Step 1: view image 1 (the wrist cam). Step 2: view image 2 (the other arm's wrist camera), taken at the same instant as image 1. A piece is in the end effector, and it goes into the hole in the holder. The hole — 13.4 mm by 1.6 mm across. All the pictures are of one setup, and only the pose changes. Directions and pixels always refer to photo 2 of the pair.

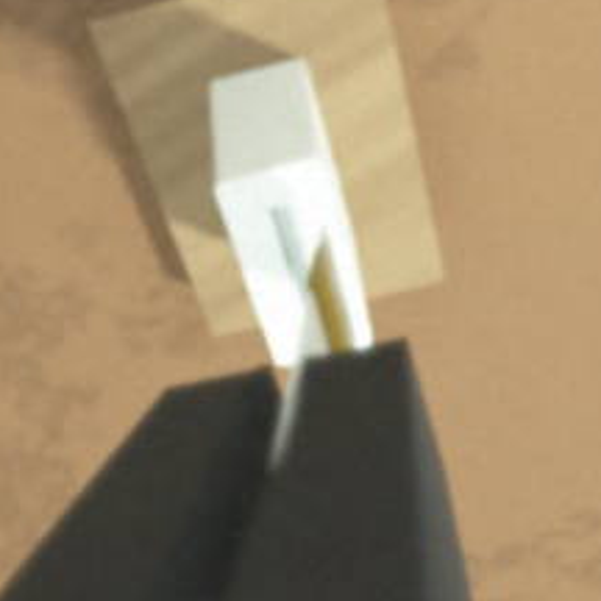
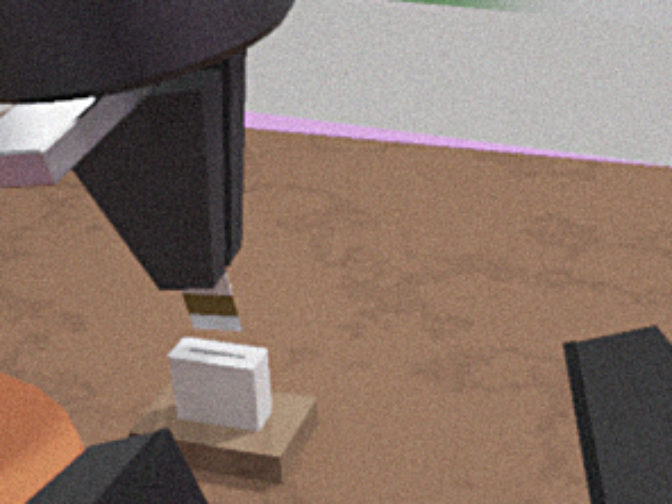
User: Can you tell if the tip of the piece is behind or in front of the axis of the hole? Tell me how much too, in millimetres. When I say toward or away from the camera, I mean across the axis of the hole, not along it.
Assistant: 3.7 mm behind

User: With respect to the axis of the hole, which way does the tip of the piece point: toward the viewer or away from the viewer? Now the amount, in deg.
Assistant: 7 degrees away

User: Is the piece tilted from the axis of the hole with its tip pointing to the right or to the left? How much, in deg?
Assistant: 9 degrees right

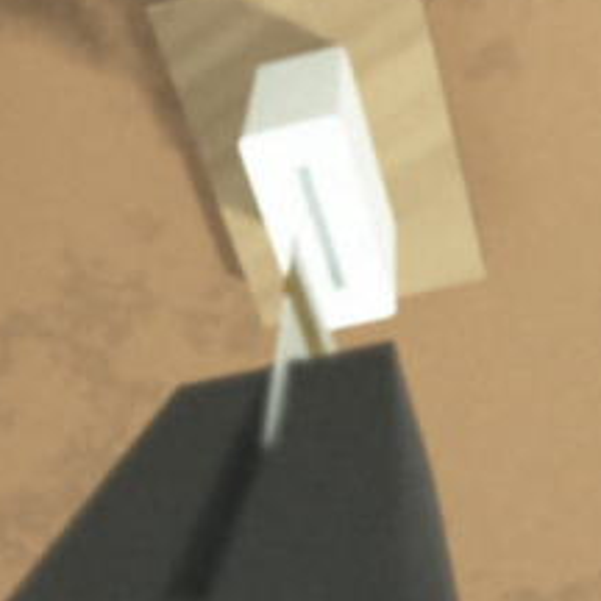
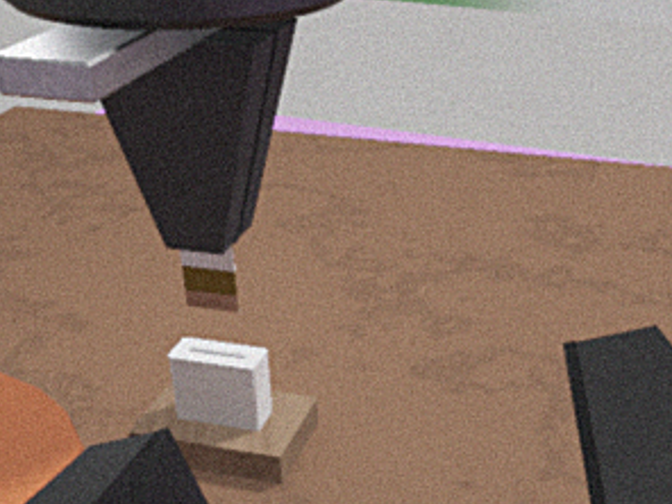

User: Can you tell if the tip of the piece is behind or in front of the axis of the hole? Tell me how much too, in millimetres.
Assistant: 0.0 mm

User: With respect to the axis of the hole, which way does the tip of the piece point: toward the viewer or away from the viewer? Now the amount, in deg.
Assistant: 0 degrees

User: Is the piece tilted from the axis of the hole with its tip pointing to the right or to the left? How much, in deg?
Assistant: 0 degrees

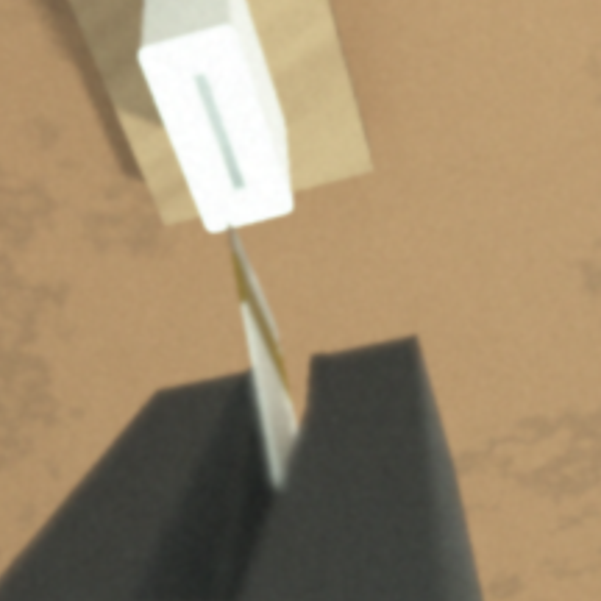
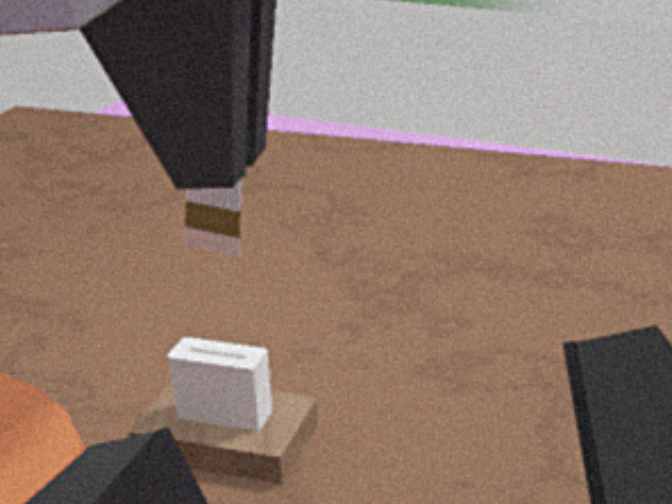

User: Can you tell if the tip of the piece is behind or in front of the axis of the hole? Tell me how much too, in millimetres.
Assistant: 2.3 mm behind

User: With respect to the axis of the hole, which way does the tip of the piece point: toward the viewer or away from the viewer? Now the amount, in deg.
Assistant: 1 degree toward

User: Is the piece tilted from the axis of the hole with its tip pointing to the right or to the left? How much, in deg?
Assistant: 7 degrees left

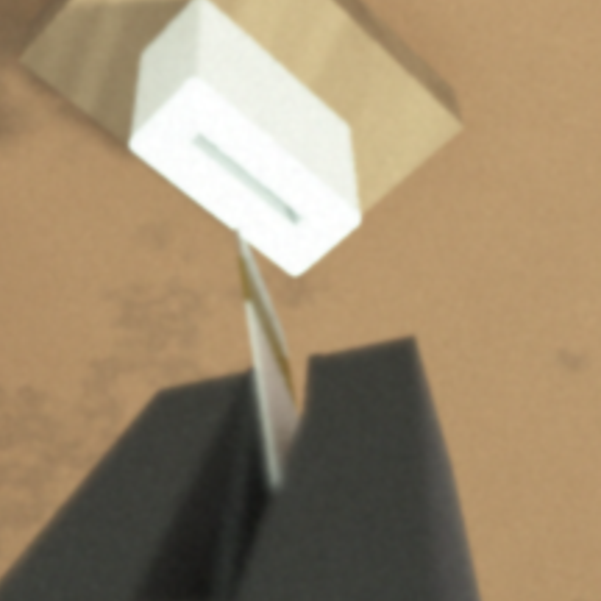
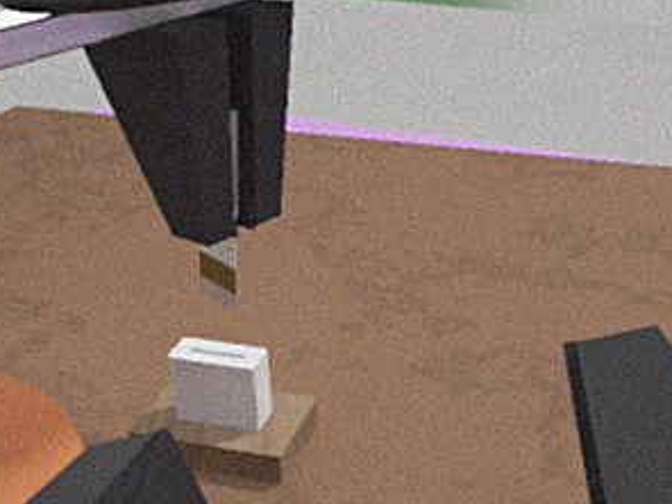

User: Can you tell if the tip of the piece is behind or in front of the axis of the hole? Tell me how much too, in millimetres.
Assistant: 1.0 mm in front

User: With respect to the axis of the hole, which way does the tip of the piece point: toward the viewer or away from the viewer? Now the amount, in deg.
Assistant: 0 degrees

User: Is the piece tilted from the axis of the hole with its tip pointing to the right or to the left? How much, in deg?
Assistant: 5 degrees left

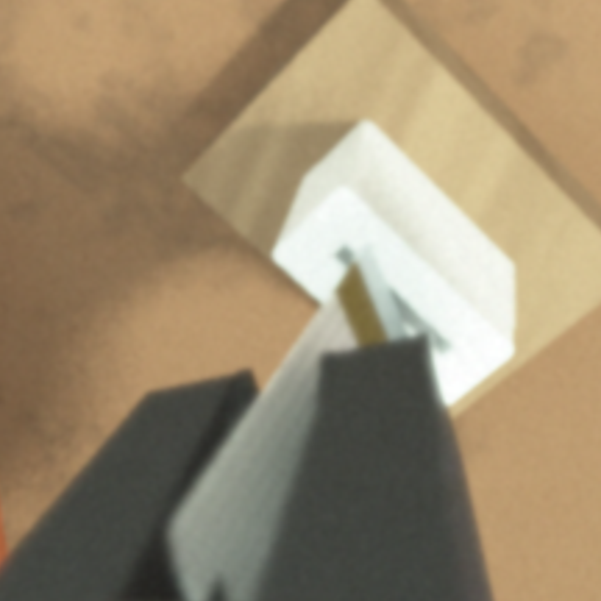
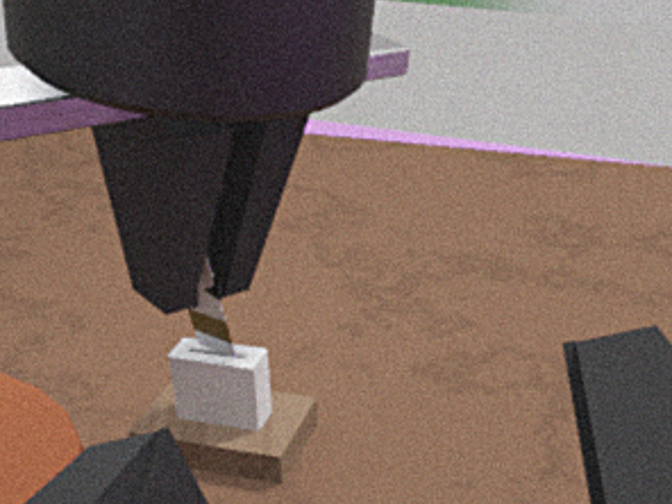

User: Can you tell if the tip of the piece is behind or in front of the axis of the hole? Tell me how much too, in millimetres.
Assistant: 0.0 mm

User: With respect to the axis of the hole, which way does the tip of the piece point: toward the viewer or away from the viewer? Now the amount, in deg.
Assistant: 3 degrees away

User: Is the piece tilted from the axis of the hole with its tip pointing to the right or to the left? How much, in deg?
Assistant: 9 degrees right
